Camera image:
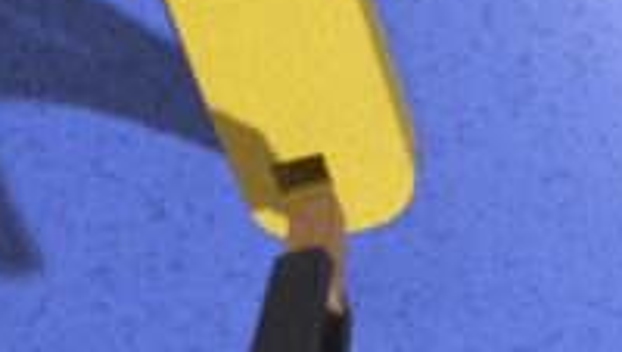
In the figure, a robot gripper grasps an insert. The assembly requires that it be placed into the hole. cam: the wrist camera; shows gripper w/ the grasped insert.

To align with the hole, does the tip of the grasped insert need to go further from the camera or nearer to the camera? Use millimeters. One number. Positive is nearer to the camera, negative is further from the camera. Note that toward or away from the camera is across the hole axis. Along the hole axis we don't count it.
4.9
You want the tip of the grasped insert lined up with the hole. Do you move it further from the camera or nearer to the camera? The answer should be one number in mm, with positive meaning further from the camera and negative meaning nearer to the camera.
-4.9
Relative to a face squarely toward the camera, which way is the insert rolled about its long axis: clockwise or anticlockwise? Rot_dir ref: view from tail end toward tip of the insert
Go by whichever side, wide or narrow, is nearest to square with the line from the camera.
anticlockwise
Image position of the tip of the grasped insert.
[318, 212]
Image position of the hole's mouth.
[302, 177]
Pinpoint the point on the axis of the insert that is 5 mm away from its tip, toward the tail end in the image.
[317, 228]
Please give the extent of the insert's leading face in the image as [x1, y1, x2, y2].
[290, 192, 346, 232]
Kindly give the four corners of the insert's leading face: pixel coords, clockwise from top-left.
[290, 204], [335, 192], [346, 220], [301, 232]
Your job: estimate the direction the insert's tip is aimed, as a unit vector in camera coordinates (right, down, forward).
[-0.10, -0.40, 0.91]
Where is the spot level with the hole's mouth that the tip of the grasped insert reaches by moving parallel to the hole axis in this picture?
[319, 207]
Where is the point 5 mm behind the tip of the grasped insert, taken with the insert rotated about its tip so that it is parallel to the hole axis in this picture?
[315, 228]
